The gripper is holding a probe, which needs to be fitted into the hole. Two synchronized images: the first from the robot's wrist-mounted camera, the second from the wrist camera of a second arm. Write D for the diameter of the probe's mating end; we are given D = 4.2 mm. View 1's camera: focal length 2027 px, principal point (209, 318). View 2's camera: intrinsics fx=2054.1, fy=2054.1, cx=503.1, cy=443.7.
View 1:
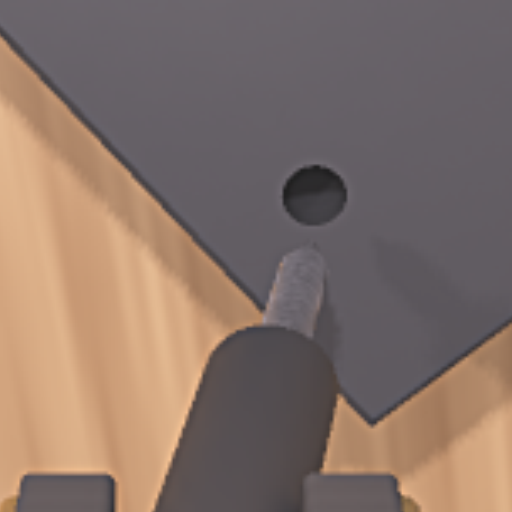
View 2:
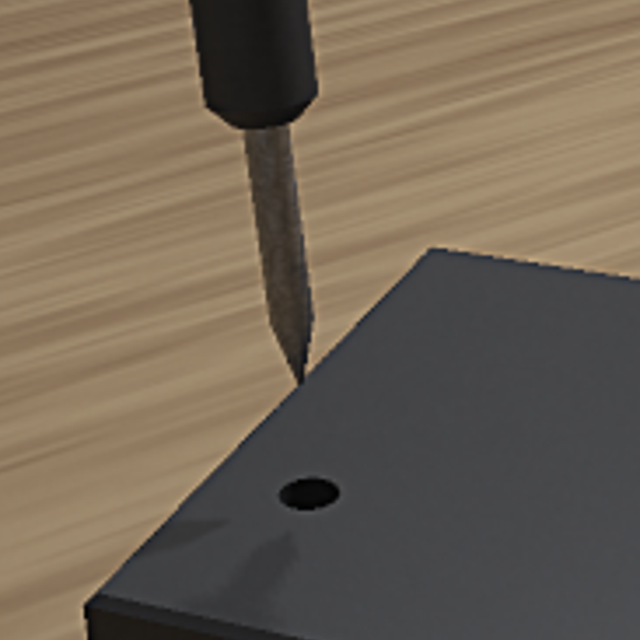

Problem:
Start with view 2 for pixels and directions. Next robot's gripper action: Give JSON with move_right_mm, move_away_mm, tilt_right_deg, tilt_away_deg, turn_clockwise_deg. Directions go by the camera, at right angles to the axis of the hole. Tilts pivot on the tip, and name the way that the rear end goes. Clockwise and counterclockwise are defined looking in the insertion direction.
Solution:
{"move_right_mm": 0.1, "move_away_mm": -0.8, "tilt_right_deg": 3, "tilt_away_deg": -8, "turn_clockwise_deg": 0}
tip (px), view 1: (311, 243)
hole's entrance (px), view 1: (314, 195)
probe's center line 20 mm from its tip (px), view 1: (282, 343)
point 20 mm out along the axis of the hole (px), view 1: (325, 285)
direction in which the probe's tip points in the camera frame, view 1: [0.16, -0.42, 0.89]
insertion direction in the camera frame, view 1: [0.00, -0.43, 0.90]
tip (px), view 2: (300, 383)
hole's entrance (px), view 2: (309, 493)
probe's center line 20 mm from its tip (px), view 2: (272, 178)
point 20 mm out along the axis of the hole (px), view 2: (296, 309)
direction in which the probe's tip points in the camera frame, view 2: [0.09, 0.92, 0.38]
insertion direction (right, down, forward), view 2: [0.01, 0.86, 0.51]
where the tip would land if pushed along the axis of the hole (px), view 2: (308, 489)
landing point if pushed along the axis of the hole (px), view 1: (305, 193)
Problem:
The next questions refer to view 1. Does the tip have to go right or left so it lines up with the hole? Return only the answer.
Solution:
right
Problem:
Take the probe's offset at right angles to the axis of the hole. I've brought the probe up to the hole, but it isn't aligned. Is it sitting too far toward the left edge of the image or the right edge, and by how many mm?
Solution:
The left edge, 0.8 mm
